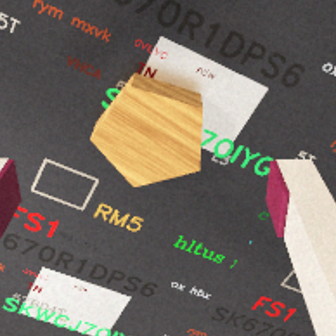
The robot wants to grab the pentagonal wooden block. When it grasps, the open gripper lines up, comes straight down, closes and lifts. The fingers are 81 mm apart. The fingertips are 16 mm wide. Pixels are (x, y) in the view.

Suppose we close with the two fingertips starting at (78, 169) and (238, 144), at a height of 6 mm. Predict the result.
It's held firmly, and lifts cleanly.
